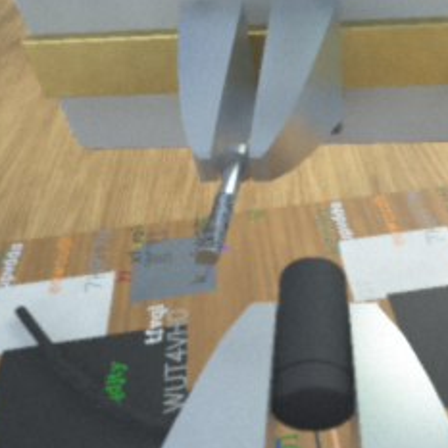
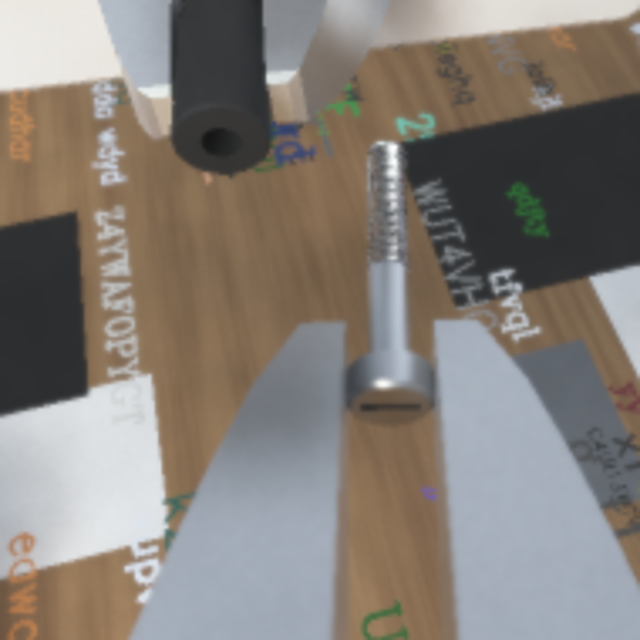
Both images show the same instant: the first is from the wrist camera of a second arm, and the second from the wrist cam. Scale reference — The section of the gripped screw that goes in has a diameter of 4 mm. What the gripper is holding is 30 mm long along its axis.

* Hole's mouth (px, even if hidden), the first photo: [312, 279]
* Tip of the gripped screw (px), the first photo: [207, 257]
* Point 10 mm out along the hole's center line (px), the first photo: [312, 239]
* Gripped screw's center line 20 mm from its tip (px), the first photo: [229, 187]
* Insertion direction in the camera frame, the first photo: [0.00, 0.70, -0.72]
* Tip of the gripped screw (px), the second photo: [386, 153]
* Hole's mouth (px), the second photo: [221, 142]
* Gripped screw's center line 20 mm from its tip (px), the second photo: [389, 308]
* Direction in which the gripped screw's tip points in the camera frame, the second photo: [-0.02, -0.80, 0.60]
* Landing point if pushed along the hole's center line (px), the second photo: [382, 120]
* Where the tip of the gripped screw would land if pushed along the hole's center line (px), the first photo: [202, 277]
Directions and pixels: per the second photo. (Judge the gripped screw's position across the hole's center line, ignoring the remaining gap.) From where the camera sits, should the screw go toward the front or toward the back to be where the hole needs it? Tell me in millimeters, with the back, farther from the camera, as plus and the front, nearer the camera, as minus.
+2.6 mm
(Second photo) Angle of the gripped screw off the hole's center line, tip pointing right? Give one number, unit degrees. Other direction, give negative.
4
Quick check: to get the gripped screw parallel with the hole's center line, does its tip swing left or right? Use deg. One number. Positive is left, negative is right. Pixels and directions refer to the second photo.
4
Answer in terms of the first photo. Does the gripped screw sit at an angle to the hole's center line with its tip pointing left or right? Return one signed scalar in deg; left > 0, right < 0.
4
